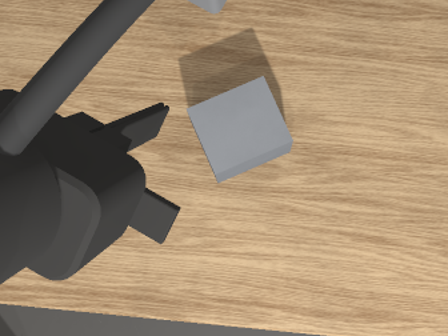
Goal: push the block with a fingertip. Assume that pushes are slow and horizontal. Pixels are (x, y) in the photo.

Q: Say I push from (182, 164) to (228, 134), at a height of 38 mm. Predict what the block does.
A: It slides along with almost no turn.
